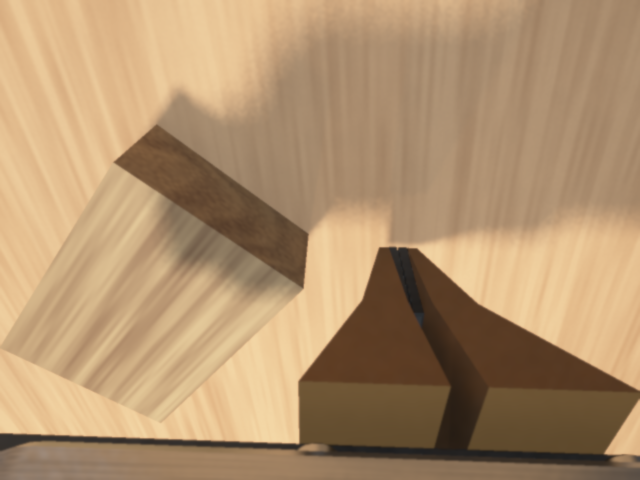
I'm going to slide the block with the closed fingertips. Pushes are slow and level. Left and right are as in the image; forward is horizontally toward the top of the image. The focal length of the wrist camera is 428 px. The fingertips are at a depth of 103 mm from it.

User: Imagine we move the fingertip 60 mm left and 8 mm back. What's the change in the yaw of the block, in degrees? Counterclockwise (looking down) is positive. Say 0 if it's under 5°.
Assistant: 13
